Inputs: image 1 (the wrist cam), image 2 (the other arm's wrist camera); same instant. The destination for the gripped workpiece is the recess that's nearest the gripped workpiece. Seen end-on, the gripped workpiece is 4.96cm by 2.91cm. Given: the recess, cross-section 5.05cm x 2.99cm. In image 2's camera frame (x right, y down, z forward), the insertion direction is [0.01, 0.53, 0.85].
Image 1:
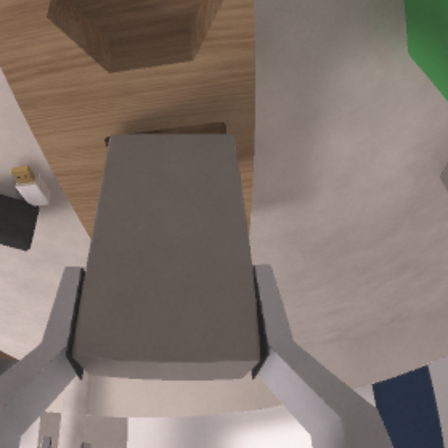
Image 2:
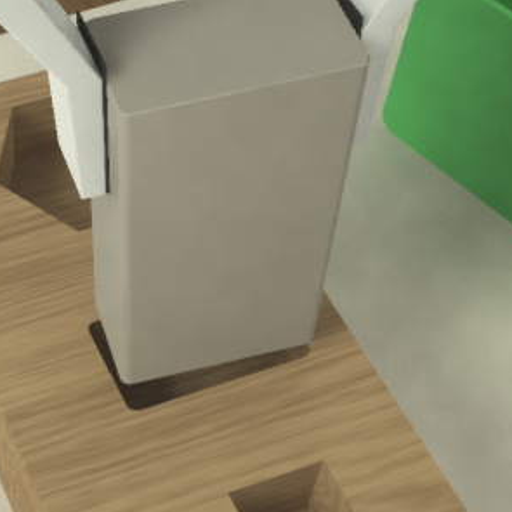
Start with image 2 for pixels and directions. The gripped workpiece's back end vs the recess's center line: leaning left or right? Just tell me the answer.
left
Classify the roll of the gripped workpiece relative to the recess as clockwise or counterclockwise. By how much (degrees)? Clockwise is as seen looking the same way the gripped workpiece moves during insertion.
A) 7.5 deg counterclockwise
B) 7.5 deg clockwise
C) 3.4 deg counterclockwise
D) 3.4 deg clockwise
B
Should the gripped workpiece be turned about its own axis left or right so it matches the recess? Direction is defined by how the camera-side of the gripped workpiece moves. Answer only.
right
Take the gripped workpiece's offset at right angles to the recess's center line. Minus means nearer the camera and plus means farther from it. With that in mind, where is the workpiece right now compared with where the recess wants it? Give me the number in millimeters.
+2.4 mm
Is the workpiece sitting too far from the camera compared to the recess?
Yes
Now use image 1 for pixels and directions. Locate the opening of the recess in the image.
[168, 154]
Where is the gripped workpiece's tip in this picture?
[172, 159]
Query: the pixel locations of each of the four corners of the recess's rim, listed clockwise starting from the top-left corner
[103, 136], [225, 120], [227, 169], [119, 182]
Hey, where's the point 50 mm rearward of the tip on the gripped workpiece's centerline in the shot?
[169, 267]
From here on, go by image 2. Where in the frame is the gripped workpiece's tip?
[202, 320]
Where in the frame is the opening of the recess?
[198, 339]
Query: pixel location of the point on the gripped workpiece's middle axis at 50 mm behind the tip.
[213, 176]
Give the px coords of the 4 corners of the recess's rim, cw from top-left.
[85, 324], [261, 269], [313, 354], [130, 413]
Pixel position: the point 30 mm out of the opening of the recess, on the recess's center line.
[211, 260]
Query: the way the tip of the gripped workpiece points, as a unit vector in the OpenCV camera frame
[0.07, 0.53, 0.85]
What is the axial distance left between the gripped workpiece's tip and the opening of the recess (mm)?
4.8 mm
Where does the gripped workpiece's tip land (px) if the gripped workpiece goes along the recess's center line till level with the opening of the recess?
[200, 331]
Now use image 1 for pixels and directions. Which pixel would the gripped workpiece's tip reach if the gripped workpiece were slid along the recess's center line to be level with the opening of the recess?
[171, 150]
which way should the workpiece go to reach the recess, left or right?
left
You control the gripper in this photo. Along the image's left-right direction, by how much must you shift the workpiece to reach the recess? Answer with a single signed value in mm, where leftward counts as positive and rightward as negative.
+1.2 mm
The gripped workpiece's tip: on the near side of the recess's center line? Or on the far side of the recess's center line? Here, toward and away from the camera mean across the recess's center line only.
near side
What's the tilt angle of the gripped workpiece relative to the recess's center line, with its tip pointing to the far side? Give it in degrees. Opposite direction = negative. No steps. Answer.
1.2
